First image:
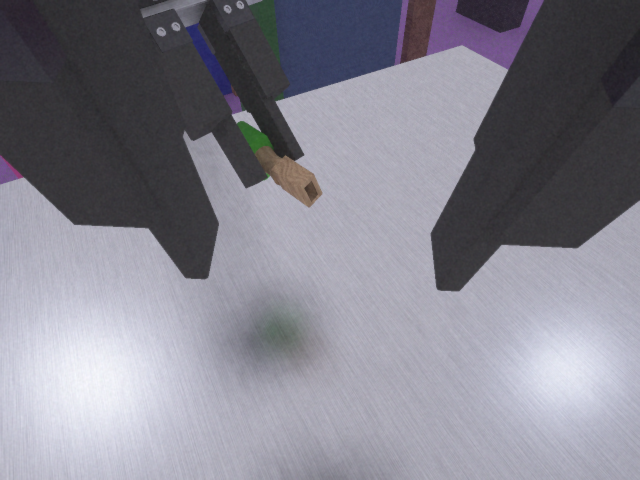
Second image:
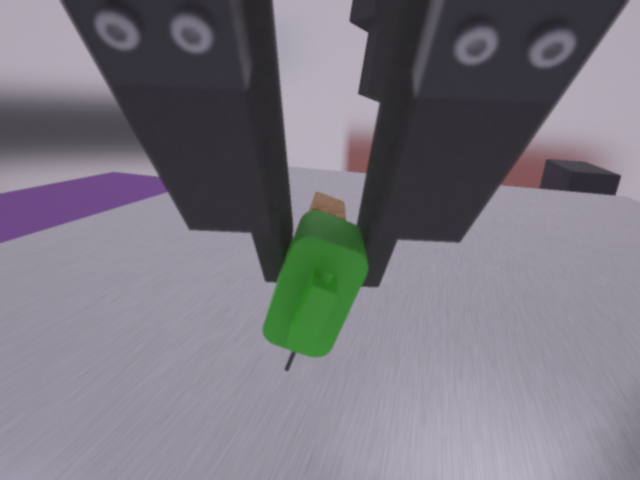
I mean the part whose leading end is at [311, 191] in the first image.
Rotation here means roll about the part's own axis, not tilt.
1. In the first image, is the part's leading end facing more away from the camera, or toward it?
toward
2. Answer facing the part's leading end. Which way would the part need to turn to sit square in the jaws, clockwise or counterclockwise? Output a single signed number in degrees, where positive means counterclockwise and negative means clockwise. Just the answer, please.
-18
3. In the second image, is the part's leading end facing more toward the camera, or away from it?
away
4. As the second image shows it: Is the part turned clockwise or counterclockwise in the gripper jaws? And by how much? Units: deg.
clockwise, 18 degrees
